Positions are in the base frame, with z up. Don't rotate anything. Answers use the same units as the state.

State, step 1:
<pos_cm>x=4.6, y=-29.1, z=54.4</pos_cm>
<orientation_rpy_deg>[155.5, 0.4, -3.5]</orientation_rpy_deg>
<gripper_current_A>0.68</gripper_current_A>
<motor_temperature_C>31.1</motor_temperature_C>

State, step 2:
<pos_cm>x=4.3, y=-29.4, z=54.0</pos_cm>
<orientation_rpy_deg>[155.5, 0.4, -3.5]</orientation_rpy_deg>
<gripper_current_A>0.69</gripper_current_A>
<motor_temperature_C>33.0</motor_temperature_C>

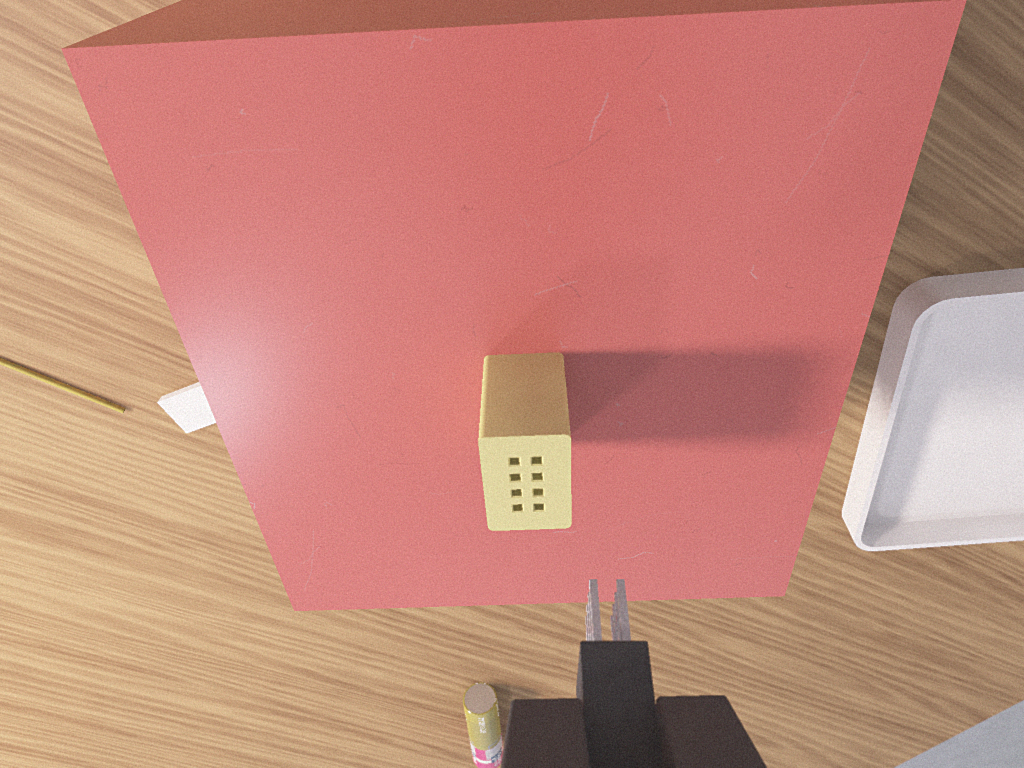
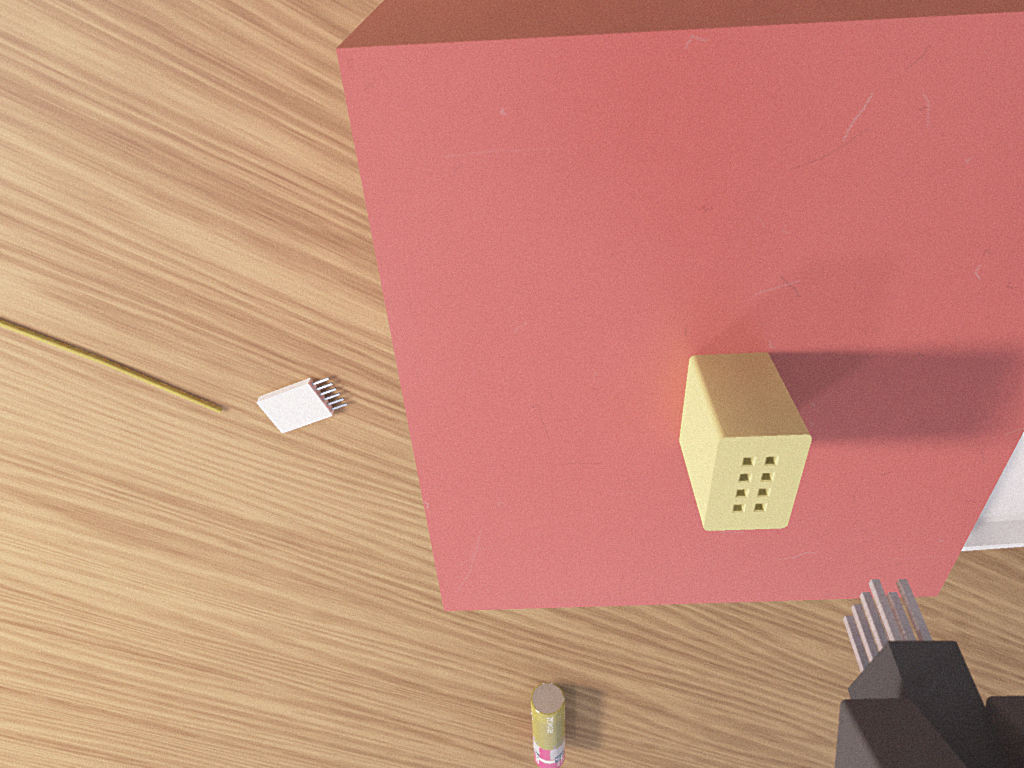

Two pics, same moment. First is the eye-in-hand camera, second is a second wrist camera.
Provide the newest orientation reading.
[155.5, 0.4, -3.5]

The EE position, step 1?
x=4.6, y=-29.1, z=54.4
